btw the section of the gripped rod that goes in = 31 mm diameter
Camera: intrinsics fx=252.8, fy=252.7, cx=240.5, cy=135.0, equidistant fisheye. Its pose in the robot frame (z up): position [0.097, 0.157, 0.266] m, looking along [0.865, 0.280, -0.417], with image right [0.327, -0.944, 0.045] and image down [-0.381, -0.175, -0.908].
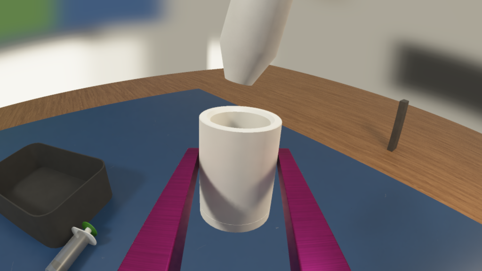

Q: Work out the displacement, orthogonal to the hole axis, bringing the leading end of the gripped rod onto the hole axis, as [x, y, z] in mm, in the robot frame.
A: [-8.6, -5.4, 0.5]
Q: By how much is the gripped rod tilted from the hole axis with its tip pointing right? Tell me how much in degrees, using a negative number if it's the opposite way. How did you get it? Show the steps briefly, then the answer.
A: Tip at (238, 81)
30 mm back along its center line: (253, 27)
If it were straight, that would be at (242, 25)
The difference has a component of 11.8 px right
At about 1.92 px/mm, that's 11.8 / 1.92 = 6.1 mm
Its back end leans asin(6.1 / 30) = 12° that way, so its tip points left
Final answer: -12
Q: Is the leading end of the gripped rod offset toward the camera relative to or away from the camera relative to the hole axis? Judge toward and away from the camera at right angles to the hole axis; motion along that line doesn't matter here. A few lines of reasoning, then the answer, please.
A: Tip at (238, 81), hole at (240, 116)
Gap along the axis ≈ 16.9 mm
Pushed straight in, it lands at (236, 111)
Its miss has a component of 5.3 px away from the camera
Scale that way ≈ 0.53 px/mm
Offset = 5.3 / 0.53 = 10.0 mm
Final answer: Away
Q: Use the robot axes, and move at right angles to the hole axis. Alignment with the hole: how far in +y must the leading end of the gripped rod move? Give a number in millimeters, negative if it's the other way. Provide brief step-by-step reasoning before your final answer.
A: Move right ≈ 2.4 mm, along [0.32, -0.95, -0.02]
Move away from the camera ≈ -9.9 mm, along [0.95, 0.32, -0.05]
y: 2.4 × -0.95 + -9.9 × 0.32 = -5.4 mm
Final answer: -5.4
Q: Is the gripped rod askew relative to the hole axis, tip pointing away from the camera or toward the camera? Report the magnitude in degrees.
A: 0°
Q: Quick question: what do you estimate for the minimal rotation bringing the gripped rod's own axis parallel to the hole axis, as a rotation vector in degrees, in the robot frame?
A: [-11, -4, 1]
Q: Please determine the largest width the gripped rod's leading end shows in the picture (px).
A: 28 px
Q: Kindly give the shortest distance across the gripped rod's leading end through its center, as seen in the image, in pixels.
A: 4 px
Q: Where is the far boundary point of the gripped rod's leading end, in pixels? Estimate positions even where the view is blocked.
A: (238, 79)
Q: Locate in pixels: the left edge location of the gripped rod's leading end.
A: (224, 77)
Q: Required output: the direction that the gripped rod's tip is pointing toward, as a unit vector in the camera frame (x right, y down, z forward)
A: [-0.27, 0.90, 0.35]
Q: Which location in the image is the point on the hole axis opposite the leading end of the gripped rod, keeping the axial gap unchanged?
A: (242, 84)
